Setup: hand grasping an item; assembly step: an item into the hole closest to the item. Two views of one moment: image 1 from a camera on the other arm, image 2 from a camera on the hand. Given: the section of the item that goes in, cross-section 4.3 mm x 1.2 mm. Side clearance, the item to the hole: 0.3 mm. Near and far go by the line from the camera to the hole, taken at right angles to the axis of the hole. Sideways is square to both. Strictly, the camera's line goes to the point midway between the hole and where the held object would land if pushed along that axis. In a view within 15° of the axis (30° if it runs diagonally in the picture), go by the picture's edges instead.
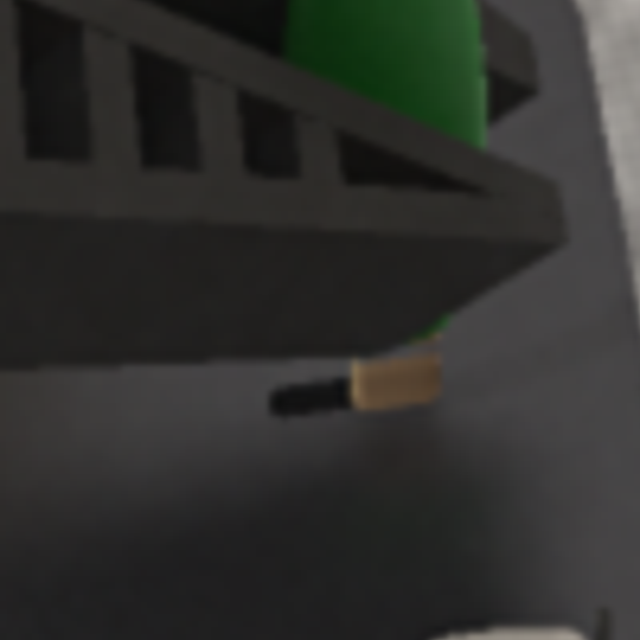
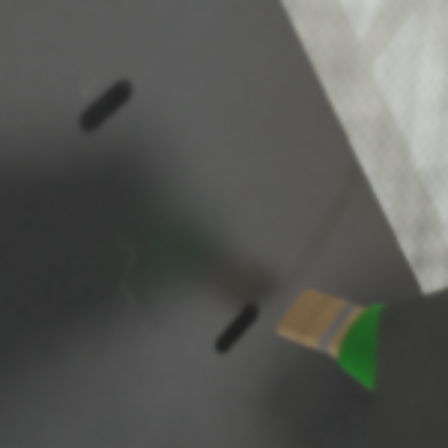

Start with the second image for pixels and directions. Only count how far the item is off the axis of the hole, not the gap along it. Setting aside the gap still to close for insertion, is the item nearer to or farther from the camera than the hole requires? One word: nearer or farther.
farther
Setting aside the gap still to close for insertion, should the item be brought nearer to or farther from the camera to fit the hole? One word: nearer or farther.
nearer
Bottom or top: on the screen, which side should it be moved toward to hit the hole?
bottom
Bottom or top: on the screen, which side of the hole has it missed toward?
top
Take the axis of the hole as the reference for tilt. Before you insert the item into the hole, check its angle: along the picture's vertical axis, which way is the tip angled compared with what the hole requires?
Down
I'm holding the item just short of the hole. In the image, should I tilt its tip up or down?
Up
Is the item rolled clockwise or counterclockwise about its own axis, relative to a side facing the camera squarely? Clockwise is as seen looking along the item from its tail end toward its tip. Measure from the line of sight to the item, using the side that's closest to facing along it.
Clockwise
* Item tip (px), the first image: (397, 396)
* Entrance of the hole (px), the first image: (316, 397)
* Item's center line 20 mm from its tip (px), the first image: (387, 170)
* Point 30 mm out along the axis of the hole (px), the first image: (256, 72)
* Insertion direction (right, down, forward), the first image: [0.04, 0.46, 0.89]
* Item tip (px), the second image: (293, 311)
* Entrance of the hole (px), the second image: (237, 328)
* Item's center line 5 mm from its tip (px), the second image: (337, 327)
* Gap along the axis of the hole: 2 mm
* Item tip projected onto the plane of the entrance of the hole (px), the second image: (278, 304)
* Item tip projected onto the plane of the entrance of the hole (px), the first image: (399, 412)
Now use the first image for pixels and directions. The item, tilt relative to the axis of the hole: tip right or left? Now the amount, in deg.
2.3° left
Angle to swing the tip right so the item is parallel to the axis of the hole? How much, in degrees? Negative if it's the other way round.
2.3
